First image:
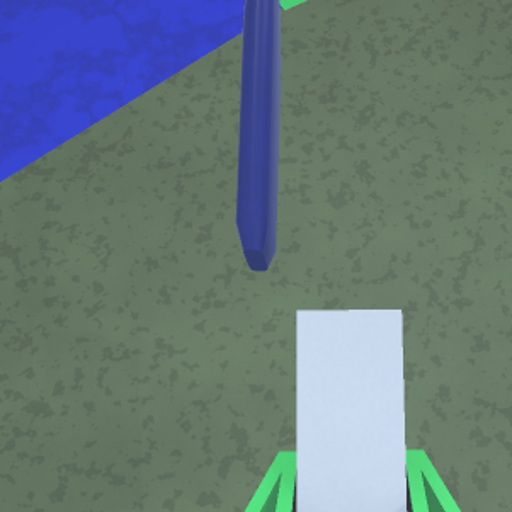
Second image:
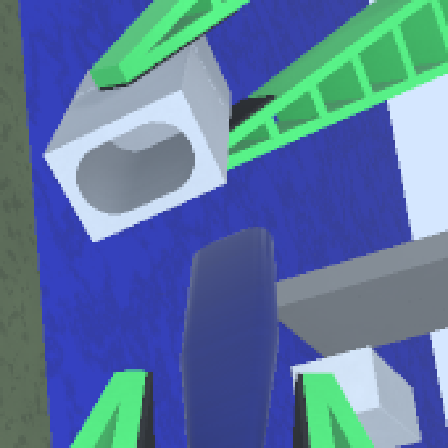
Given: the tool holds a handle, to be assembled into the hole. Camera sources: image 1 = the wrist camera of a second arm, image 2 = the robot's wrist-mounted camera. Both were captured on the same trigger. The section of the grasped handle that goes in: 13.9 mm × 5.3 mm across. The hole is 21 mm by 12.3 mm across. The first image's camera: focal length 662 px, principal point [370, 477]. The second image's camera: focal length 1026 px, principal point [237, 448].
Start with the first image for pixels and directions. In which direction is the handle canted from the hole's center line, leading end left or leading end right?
Left

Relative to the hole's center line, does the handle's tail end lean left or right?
Right

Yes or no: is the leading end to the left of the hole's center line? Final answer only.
Yes

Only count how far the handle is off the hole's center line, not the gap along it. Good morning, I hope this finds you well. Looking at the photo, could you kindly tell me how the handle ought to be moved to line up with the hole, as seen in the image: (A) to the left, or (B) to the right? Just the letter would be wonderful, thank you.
B

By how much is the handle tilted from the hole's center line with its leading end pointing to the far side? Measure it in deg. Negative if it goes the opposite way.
1

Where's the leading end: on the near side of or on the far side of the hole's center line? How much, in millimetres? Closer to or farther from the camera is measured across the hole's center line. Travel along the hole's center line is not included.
Near side, 10 mm

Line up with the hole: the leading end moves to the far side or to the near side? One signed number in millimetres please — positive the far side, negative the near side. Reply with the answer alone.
10
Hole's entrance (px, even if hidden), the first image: [349, 337]
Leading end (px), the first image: [256, 260]
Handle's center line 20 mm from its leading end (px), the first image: [259, 149]
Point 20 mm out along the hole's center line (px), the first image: [348, 234]
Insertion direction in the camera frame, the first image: [0.02, 0.99, -0.14]
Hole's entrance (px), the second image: [135, 169]
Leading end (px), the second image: [232, 243]
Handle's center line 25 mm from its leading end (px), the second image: [230, 305]
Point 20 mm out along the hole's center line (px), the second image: [123, 212]
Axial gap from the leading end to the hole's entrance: 9 mm
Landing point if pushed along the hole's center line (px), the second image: [233, 222]
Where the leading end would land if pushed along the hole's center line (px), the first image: [255, 314]
